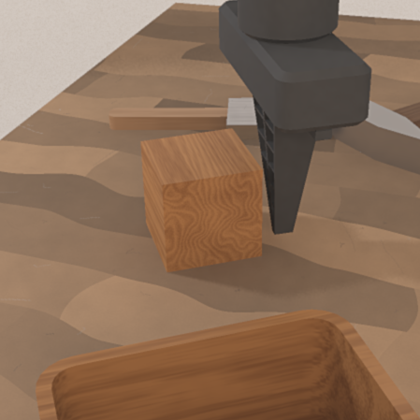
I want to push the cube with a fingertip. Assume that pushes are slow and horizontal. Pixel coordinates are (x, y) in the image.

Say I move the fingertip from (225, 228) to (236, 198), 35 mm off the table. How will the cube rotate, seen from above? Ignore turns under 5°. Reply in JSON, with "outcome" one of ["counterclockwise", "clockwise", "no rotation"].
{"outcome": "counterclockwise"}
